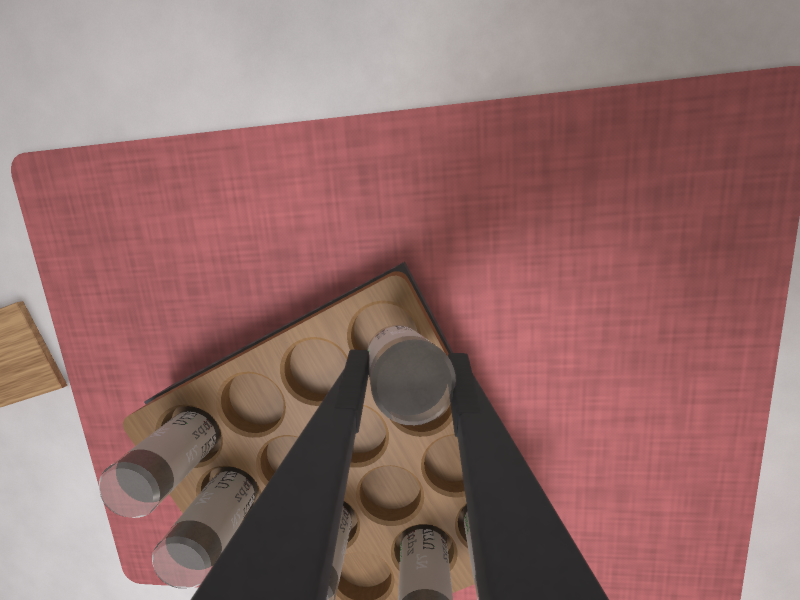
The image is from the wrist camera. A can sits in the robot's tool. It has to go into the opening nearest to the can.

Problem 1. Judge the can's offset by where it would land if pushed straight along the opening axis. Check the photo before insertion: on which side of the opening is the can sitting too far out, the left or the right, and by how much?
The right, 8.6 mm

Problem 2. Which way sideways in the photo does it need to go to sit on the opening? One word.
left

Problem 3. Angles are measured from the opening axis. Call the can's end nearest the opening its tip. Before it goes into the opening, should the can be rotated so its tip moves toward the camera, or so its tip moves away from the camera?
It should be rotated so its tip moves toward the camera.

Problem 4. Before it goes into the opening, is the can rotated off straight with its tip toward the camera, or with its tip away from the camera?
It's rotated with its tip away from the camera.

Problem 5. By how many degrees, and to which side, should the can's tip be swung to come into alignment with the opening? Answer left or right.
7 degrees, right

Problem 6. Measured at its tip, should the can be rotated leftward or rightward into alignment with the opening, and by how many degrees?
Rightward, 7°

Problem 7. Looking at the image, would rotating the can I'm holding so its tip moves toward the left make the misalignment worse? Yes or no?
Yes

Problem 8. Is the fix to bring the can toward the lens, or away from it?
Toward the lens, 1.1 mm.

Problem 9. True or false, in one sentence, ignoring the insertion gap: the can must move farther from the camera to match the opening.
False, it must not move farther from the camera.

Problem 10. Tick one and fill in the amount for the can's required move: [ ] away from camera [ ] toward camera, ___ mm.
Toward camera, 1.1 mm
